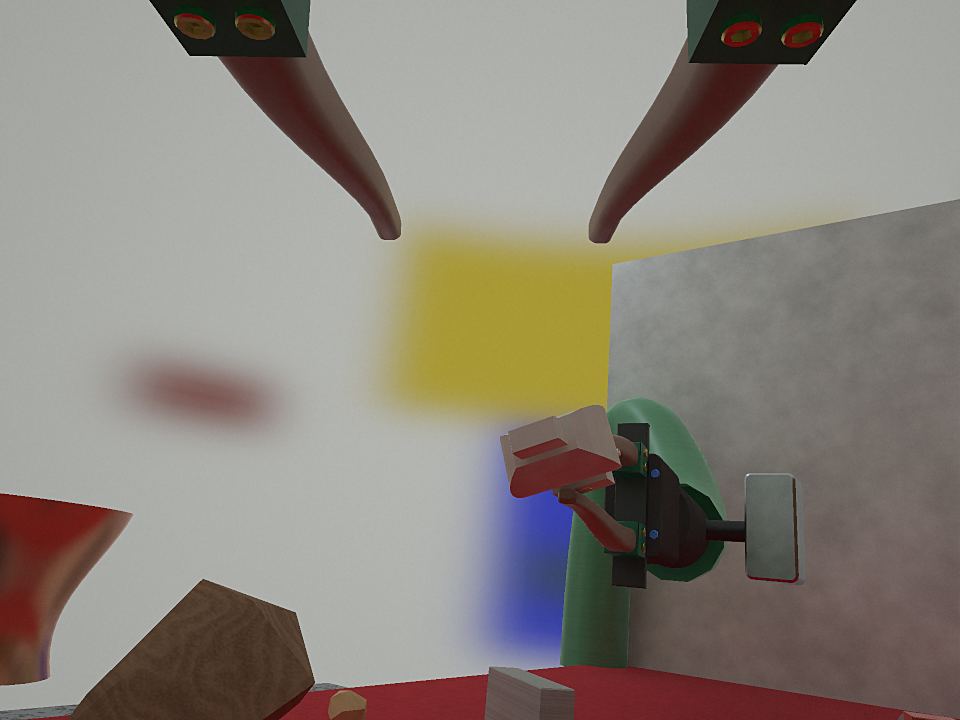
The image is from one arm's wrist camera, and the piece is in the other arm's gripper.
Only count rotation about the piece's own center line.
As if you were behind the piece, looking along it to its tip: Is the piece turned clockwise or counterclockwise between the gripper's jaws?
Clockwise
